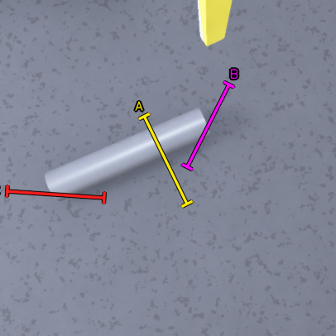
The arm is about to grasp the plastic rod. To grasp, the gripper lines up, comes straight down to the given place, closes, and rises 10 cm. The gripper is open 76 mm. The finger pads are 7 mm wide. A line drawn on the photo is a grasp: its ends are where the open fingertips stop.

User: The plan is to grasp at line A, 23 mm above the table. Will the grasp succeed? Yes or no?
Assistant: No
